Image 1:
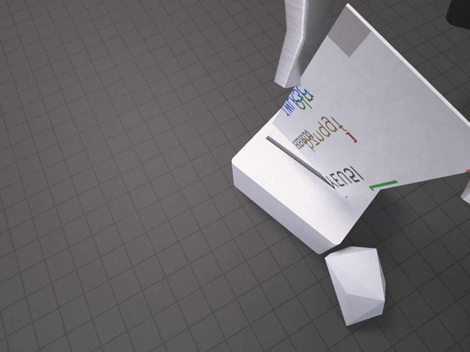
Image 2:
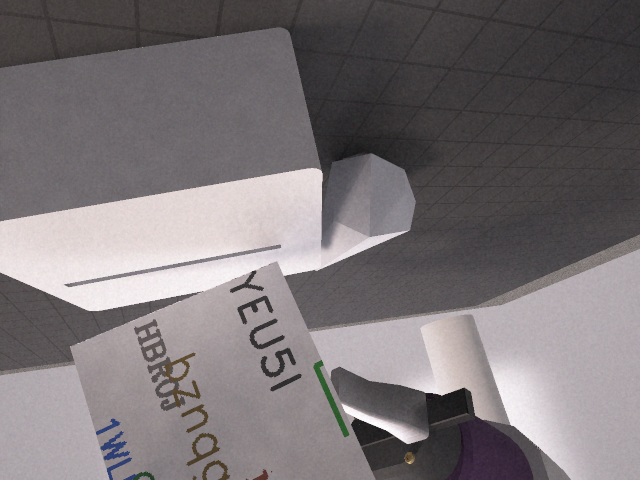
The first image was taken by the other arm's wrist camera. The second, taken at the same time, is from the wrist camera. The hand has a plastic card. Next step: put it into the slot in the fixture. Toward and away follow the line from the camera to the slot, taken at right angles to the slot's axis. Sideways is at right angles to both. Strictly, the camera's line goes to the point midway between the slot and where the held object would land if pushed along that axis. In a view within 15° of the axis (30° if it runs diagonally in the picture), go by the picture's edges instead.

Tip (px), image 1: (307, 159)
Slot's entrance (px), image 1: (305, 165)
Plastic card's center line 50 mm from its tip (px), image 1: (353, 129)
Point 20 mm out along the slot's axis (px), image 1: (313, 148)
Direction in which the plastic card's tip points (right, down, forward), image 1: [-0.09, 0.16, 0.98]
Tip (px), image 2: (179, 301)
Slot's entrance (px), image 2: (175, 265)
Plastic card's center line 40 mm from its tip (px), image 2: (238, 457)
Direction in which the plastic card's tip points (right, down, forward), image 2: [-0.42, -0.87, 0.25]
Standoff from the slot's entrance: 9.4 mm
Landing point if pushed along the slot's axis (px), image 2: (176, 267)
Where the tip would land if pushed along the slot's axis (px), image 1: (304, 166)
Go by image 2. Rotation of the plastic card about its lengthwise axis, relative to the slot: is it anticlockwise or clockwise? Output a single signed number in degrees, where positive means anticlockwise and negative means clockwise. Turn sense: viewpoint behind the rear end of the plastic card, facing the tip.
-5
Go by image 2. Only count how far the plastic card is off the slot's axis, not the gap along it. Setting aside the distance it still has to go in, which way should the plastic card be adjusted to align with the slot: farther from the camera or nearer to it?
Nearer
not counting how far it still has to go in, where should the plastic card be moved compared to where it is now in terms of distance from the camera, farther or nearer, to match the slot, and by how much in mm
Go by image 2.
nearer, 1.1 mm
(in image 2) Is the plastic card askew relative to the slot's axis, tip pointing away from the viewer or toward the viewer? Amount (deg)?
Toward, 1°
